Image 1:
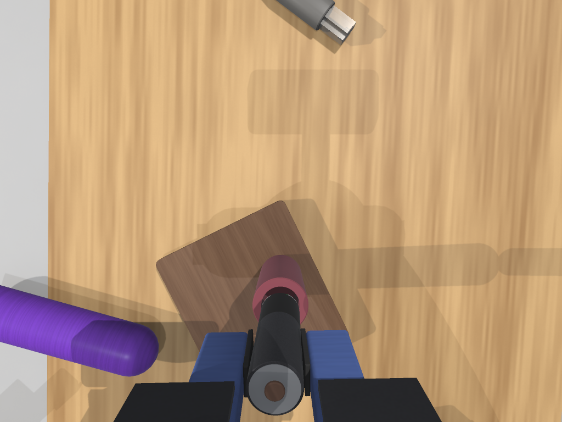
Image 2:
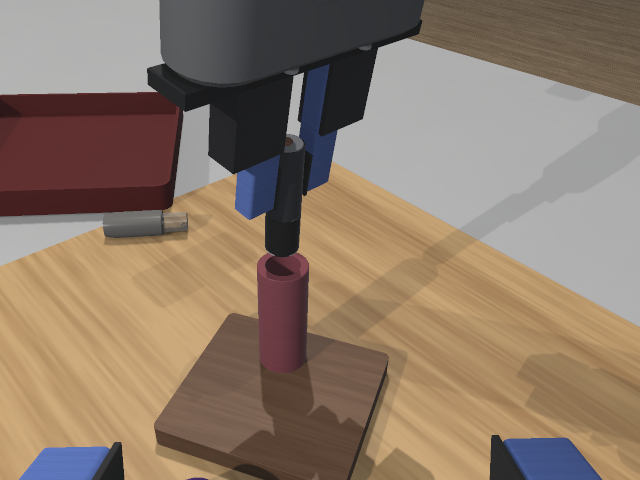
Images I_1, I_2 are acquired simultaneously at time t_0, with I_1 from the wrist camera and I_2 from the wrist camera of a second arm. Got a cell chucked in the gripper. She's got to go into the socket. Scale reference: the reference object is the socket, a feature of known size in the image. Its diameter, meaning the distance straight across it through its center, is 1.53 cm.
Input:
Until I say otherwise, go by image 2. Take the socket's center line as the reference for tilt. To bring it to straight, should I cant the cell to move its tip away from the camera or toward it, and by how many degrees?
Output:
Tip toward the camera, 3.9°
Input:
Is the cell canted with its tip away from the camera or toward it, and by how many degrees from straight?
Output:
Tip away from the camera, 3.9°
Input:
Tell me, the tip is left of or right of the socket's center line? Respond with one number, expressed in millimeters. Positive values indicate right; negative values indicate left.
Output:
-0.5
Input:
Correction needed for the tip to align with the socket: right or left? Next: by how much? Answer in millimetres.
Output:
right, 0.5 mm
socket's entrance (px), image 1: (280, 305)
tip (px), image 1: (280, 311)
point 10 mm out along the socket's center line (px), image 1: (280, 313)
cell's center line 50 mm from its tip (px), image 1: (274, 389)
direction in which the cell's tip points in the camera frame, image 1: [0.02, -0.12, 0.99]
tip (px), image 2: (281, 246)
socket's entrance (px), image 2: (283, 264)
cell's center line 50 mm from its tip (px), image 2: (286, 142)
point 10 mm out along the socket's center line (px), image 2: (283, 245)
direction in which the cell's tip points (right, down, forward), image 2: [-0.06, 0.77, 0.64]
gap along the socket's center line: 9.2 mm
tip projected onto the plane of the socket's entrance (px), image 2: (281, 264)
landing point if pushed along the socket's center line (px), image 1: (280, 303)
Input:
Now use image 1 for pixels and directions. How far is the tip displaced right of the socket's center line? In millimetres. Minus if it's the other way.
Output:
0.0
